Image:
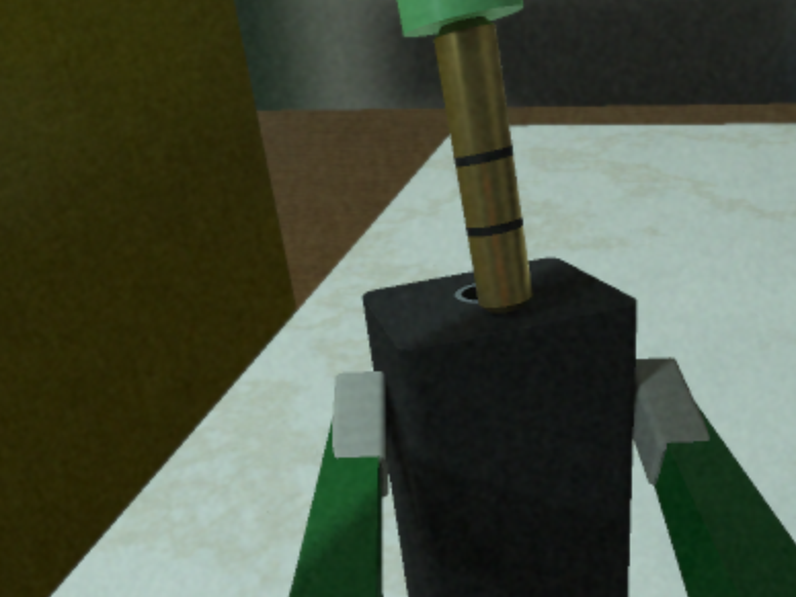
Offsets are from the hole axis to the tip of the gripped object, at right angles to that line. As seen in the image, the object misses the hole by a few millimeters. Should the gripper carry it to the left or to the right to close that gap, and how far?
To the left, 2.2 mm
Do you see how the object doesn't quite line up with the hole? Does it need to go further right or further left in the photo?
It needs to go further left.
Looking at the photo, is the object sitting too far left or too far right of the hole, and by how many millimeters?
Too far right, 2.2 mm
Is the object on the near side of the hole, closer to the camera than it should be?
Yes
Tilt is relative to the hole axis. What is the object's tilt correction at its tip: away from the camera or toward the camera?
The tip needs 4.0° away from the camera.
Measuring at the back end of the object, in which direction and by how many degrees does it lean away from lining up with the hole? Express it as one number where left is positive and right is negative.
+5.3°
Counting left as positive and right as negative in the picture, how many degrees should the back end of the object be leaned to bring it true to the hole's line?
-5.3°
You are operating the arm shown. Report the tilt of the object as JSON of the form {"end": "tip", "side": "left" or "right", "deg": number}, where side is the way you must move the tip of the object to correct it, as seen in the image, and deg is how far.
{"end": "tip", "side": "left", "deg": 5.3}
